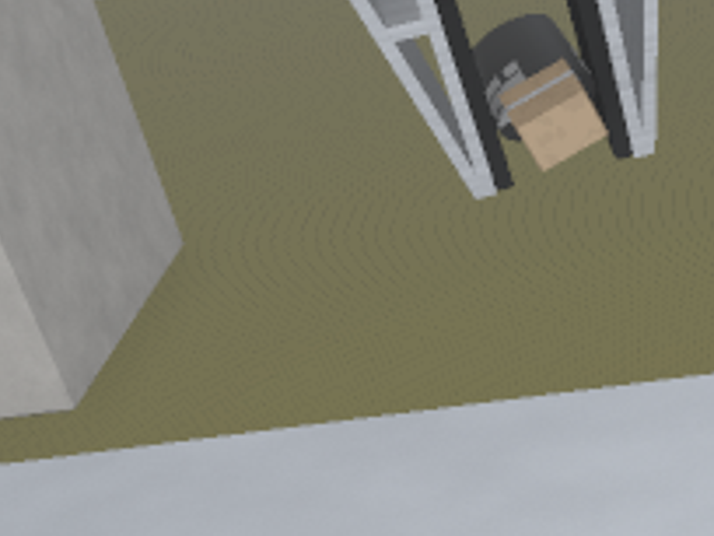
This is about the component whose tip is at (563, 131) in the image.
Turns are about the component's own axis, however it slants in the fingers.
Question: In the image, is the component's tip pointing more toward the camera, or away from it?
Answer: toward
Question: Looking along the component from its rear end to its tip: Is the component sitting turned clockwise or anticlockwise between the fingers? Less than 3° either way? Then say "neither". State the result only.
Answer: clockwise
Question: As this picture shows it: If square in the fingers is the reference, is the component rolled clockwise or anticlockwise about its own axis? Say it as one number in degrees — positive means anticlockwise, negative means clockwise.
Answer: 15
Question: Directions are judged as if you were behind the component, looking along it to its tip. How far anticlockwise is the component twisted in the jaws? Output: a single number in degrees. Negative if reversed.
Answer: -15
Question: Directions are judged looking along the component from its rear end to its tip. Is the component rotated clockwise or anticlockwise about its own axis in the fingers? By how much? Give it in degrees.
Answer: clockwise, 15°
